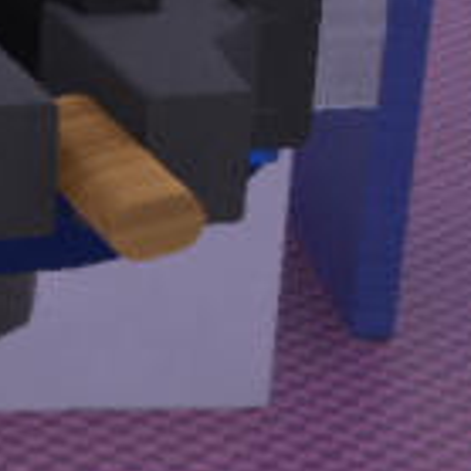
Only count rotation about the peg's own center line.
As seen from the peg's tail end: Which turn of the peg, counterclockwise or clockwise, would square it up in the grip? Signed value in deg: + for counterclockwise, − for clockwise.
11

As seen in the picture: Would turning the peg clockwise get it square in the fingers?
yes

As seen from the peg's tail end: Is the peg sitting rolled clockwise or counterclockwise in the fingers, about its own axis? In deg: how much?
clockwise, 11 deg

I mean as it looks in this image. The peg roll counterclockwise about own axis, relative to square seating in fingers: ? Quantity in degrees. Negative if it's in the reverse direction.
11
